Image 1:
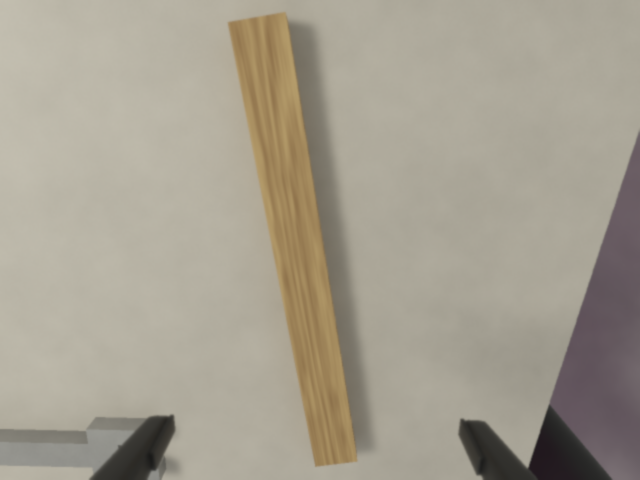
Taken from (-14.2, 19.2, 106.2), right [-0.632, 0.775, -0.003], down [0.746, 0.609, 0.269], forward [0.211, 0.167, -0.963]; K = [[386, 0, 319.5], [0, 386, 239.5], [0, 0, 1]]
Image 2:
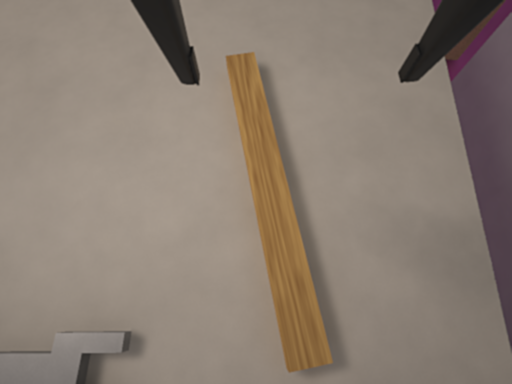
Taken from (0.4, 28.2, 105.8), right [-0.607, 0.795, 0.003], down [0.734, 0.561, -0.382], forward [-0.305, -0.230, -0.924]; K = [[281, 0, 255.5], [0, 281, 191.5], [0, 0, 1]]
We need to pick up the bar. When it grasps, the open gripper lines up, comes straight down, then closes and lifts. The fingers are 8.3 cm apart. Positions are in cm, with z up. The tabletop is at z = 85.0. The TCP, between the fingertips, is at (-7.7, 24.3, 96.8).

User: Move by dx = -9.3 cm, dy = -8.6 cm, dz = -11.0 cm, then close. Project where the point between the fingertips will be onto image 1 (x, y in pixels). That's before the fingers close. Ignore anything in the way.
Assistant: (302, 37)

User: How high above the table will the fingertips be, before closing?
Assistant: 0.8 cm

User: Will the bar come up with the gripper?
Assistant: Yes.

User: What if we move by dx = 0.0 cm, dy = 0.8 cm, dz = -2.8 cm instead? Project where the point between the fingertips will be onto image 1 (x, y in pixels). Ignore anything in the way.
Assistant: (334, 379)

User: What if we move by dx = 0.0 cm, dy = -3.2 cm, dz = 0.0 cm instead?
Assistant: (228, 363)

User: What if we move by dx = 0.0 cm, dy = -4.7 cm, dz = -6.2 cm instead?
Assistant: (232, 260)

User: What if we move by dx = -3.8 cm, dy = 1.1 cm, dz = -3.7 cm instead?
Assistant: (406, 301)

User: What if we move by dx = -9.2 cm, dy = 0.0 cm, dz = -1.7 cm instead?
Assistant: (523, 171)

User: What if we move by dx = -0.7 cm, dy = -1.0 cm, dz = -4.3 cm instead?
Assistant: (307, 319)
